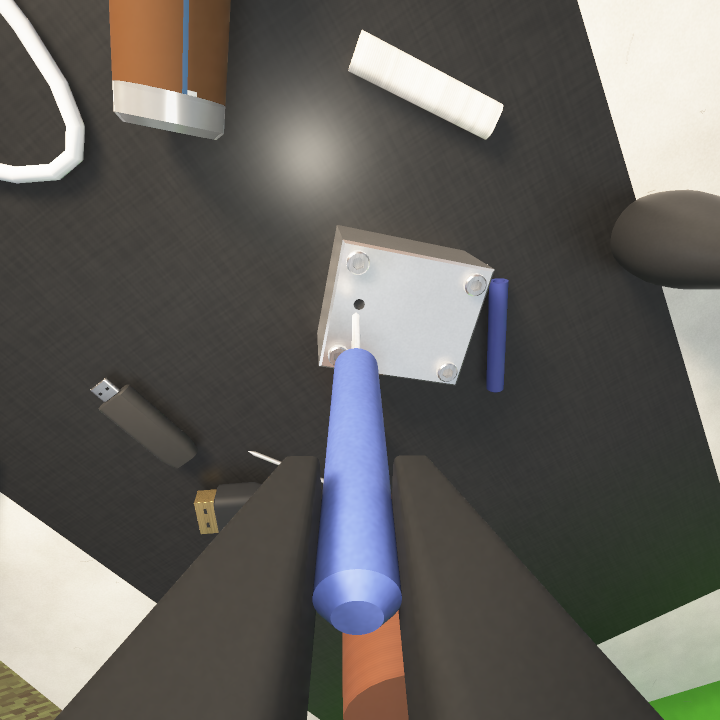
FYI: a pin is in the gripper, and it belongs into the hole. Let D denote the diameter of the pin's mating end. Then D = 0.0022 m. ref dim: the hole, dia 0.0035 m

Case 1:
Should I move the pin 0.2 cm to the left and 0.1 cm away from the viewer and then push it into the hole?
No. That move goes the wrong way. Swing the pin's rear end 5° to the right, pivoting on its leading end. Move the pin 0.2 cm to the right and 0.1 cm away from the viewer. Then push it straight in.
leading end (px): (355, 313)
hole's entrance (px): (359, 304)
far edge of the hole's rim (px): (360, 309)
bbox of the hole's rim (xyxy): [353, 299, 364, 309]
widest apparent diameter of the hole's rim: 11 px
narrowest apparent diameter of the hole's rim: 11 px
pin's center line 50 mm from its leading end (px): (356, 404)
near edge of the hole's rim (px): (357, 299)
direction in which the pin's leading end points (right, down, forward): [-0.01, -0.44, 0.90]
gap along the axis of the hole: 0.9 cm
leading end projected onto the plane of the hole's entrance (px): (353, 303)
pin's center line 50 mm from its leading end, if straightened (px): (382, 400)
